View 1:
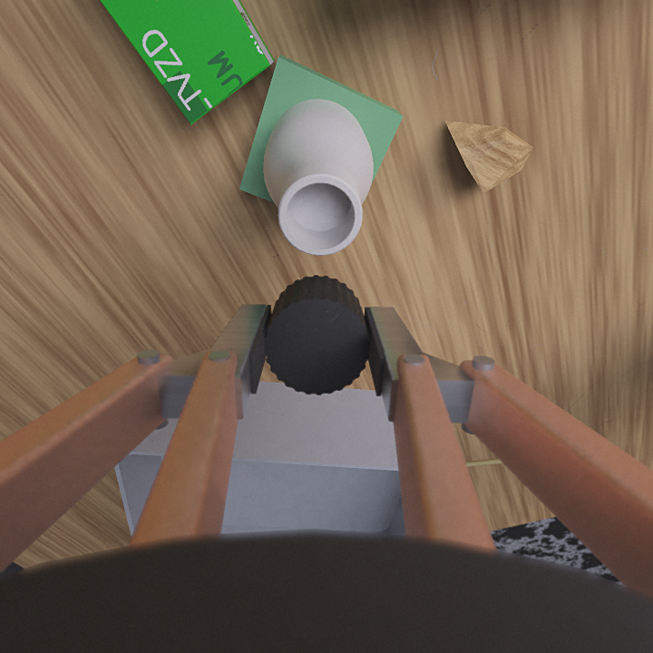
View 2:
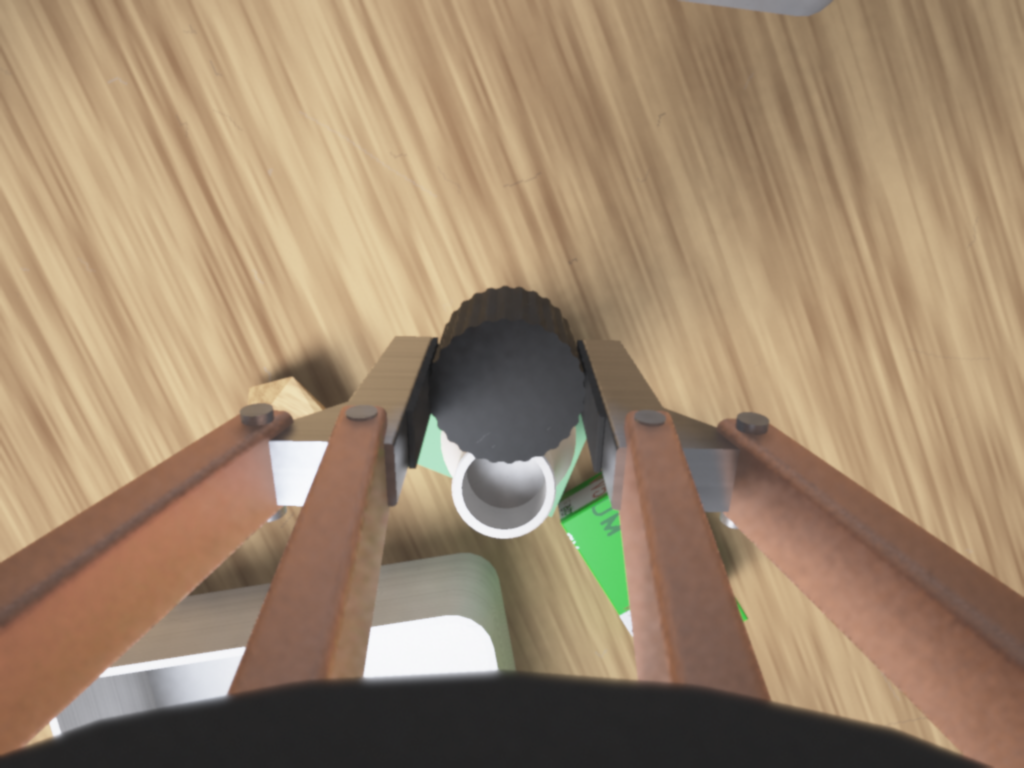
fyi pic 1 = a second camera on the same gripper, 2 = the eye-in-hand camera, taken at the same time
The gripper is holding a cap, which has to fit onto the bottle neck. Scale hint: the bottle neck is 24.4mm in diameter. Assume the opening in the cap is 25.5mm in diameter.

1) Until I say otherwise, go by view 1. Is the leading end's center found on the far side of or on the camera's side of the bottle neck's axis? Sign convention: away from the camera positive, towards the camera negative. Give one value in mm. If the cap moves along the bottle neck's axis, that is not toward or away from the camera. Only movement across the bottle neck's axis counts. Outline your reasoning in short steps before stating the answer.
View 1: leading end at (317, 318), bottle neck at (320, 217)
View 2: leading end at (507, 351), bottle neck at (504, 489)
Let g be the gap along the axis, d the offset away from view 1's camera, and s the offset to the right in view 1
s ≈ -1.7 mm
In view 1 it looks 31.8 mm out along the axis: 0.36 g + 0.93 d + 0.02 s = 31.8
In view 2 it looks -29.8 mm out along the axis: 0.32 g - 0.94 d + 0.11 s = -29.8
Solving: g = 3.7 mm, d = 32.8 mm
Answer: +32.8
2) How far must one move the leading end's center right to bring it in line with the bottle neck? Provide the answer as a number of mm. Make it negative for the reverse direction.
+1.7
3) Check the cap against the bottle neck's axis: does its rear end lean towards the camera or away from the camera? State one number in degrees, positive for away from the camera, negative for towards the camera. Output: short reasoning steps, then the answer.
If it were straight, the cap would be seen about 34° from end-on
It's seen about 21° from end-on
Its rear end leans 34 - 21 = 13° towards the camera, so its leading end points away from the camera
Answer: -13
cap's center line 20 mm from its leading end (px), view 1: (317, 343)
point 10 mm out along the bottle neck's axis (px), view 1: (321, 231)
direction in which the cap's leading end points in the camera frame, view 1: [-0.01, -0.38, 0.93]
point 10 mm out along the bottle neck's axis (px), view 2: (502, 504)
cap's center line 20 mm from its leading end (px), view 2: (506, 386)
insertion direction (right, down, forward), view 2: [0.01, -0.15, 0.99]
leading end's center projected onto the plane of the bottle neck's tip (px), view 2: (508, 349)
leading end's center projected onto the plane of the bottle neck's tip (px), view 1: (317, 312)
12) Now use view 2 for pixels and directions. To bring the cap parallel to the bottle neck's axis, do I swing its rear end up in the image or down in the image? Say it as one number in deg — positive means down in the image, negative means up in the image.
-14
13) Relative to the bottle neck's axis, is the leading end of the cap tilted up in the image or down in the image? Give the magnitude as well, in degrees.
up, 14°
